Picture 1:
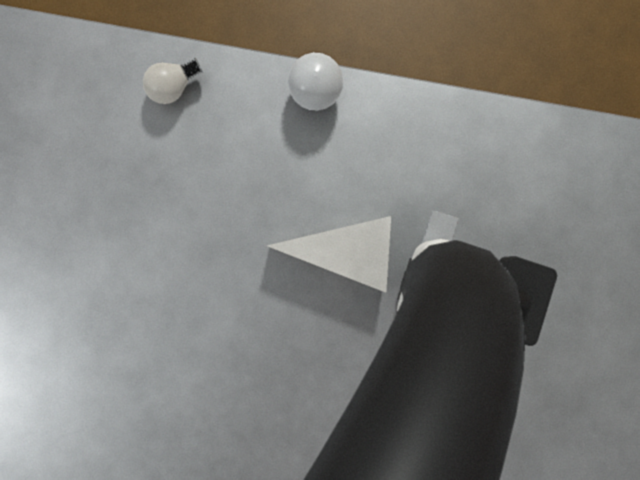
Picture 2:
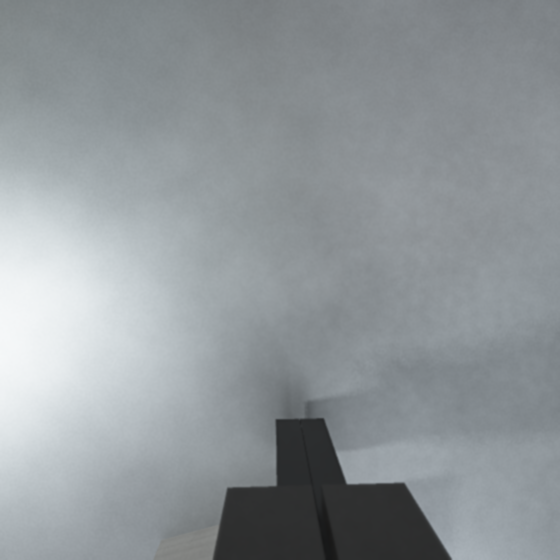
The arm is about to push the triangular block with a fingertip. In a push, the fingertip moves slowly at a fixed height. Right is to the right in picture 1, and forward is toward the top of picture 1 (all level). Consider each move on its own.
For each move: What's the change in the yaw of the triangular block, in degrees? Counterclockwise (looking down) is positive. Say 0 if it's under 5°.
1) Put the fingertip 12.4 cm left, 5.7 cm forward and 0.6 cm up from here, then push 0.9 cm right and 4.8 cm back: 34
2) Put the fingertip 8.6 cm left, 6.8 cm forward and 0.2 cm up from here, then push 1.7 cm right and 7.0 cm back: 57
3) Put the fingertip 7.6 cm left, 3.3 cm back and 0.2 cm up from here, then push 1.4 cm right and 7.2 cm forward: 0
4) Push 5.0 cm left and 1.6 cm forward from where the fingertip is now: -16
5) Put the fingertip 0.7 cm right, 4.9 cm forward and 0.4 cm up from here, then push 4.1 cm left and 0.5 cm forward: 14
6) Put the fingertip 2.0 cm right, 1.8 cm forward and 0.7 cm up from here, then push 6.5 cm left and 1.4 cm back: -23
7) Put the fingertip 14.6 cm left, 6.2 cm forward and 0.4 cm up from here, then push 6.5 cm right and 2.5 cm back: 23
